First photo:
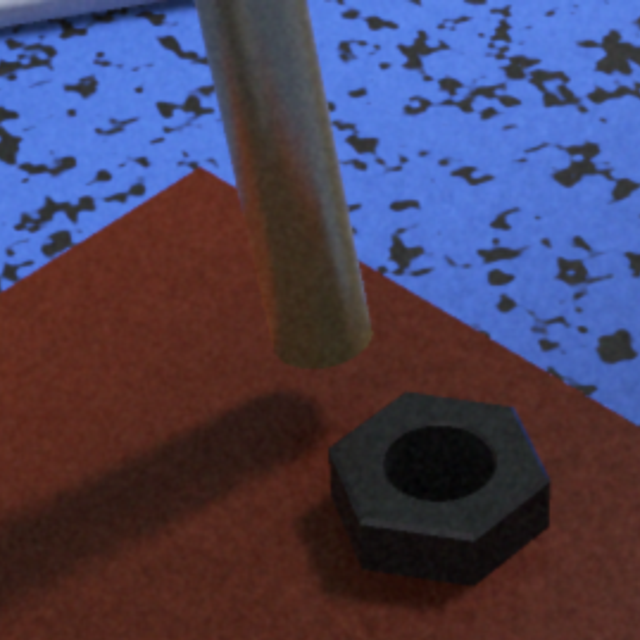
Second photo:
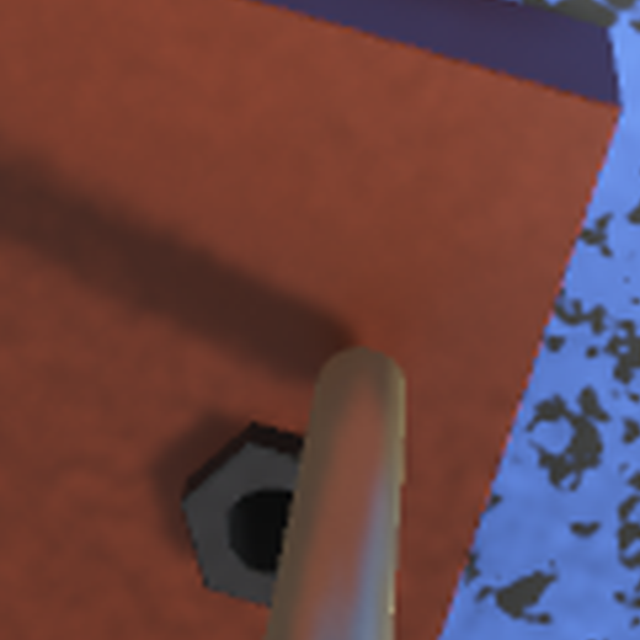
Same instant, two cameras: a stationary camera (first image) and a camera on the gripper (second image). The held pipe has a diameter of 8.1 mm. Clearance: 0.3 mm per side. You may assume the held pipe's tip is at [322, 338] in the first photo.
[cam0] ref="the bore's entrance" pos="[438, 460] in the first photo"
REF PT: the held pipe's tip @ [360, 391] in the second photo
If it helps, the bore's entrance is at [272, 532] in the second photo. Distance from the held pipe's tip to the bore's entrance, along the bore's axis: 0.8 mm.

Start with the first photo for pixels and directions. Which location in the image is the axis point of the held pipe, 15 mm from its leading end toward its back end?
[289, 181]
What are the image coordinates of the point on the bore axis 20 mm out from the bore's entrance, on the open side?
[435, 258]
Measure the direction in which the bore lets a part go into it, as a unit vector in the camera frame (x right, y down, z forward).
[-0.02, 0.66, 0.75]
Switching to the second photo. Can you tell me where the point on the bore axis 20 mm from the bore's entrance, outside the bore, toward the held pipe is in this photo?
[253, 639]
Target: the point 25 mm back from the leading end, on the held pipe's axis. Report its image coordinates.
[350, 471]
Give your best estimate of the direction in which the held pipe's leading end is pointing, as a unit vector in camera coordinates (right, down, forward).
[0.07, -0.18, 0.98]
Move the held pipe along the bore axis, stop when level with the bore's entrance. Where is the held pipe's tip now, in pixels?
[361, 388]
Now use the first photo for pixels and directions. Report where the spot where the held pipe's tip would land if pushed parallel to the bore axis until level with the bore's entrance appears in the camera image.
[322, 345]
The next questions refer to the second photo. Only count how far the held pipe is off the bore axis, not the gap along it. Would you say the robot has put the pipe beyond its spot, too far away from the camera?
No
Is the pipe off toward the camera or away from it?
toward
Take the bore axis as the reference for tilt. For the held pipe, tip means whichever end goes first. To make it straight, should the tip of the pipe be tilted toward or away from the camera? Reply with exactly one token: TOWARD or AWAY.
TOWARD
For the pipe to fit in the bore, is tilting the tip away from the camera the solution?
No
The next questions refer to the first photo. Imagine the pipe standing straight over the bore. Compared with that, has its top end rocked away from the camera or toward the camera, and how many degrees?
Away from the camera, 5 degrees.
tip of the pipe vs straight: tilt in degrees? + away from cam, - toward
-5°
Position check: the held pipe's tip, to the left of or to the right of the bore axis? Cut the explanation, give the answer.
left
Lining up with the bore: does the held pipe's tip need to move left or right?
right
